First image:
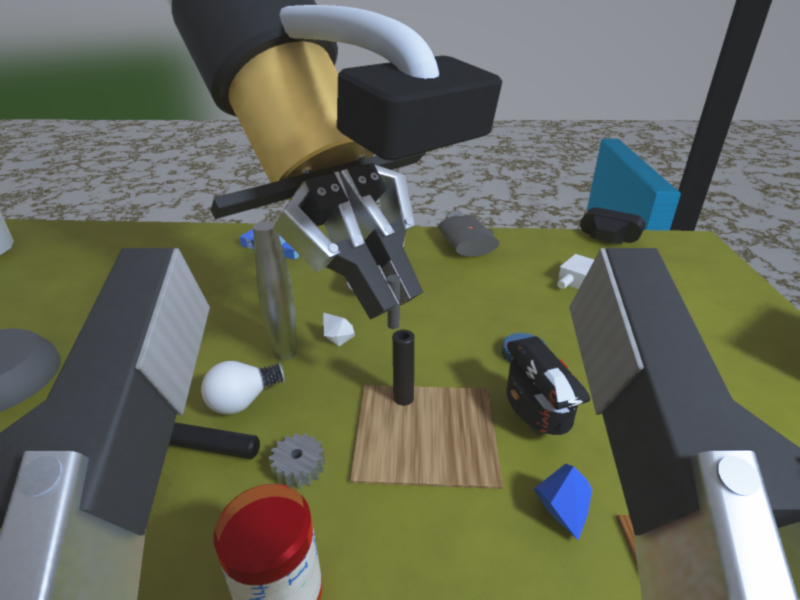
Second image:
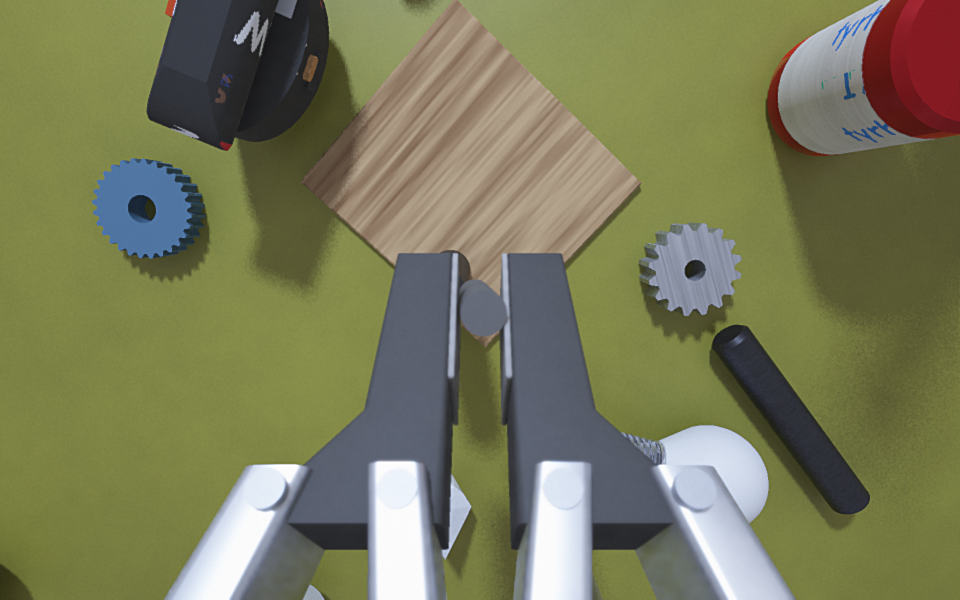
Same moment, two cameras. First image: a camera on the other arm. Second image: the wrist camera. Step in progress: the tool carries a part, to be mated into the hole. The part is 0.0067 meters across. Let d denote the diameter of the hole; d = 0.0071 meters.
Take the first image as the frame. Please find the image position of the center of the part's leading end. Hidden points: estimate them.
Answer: (393, 325)
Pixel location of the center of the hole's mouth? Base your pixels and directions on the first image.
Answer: (403, 335)
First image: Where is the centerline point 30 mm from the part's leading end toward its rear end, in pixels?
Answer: (393, 281)
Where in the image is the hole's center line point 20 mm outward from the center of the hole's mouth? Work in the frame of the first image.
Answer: (403, 306)
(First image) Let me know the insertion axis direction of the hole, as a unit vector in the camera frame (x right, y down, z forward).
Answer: [0.02, 0.85, 0.53]
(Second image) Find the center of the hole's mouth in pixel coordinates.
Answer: (438, 293)
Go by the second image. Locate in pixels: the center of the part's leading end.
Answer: (474, 295)
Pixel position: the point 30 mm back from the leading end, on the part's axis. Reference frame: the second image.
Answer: (483, 311)
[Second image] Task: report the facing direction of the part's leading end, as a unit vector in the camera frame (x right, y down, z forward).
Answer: [-0.05, -0.09, 0.99]
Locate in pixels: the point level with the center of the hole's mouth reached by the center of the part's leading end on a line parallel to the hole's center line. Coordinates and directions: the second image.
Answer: (475, 286)
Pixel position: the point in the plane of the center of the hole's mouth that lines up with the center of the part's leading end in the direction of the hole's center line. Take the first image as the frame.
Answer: (393, 343)
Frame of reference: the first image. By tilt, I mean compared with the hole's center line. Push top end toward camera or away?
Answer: away
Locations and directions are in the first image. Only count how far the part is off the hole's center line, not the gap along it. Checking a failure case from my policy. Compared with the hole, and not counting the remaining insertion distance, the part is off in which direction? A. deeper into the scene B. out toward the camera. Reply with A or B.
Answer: B
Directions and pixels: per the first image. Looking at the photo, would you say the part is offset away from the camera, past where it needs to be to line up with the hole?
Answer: No
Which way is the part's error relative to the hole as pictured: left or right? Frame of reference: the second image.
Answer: Right
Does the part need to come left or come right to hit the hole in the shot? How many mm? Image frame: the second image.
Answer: Left, 8.5 mm
